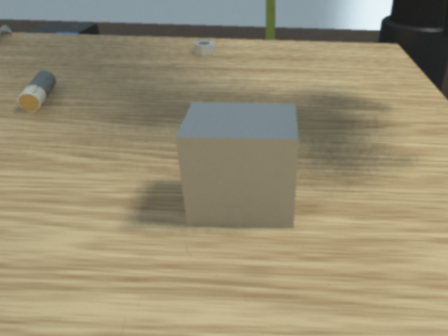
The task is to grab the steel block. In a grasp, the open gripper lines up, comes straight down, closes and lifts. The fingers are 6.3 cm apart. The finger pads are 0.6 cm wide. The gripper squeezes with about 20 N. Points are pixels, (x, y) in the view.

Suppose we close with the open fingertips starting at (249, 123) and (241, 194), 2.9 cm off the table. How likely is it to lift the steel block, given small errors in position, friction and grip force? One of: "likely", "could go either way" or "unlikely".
likely
